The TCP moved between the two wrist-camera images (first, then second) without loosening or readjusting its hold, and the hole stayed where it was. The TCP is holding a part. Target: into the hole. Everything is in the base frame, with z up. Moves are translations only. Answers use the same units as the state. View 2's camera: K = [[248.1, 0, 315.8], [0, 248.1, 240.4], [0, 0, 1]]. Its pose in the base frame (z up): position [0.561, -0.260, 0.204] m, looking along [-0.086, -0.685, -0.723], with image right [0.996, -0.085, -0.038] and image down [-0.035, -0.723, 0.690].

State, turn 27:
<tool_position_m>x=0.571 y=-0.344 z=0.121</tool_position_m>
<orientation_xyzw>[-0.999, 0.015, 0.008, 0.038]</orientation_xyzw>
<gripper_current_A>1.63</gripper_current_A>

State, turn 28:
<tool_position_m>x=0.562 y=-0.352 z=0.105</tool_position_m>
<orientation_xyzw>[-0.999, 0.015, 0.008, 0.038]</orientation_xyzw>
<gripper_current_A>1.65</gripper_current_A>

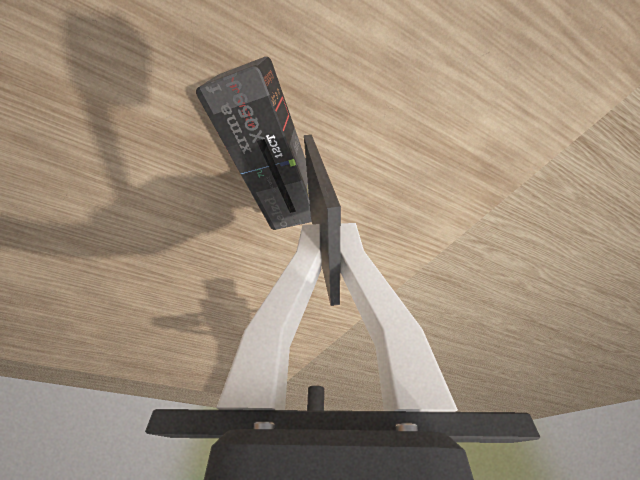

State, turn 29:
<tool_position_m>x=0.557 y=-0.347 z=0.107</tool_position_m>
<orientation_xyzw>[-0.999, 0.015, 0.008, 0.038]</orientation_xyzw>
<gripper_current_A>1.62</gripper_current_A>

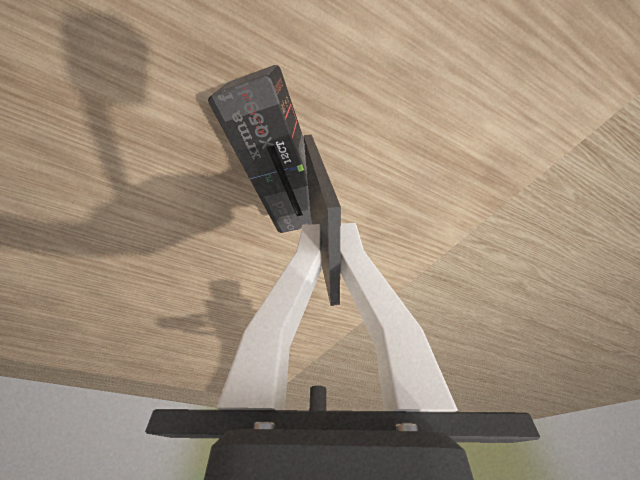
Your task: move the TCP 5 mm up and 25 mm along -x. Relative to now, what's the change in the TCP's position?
x=-0.025 y=0.000 z=0.005
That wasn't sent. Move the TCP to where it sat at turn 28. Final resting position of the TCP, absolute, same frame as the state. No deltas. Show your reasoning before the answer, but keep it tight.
Now at x=0.557 y=-0.347 z=0.107
Move by x=0.005 y=-0.005 z=-0.002
x: 0.557 + 0.005 = 0.562
y: -0.347 - 0.005 = -0.352
z: 0.107 - 0.002 = 0.105
So: x=0.562 y=-0.352 z=0.105
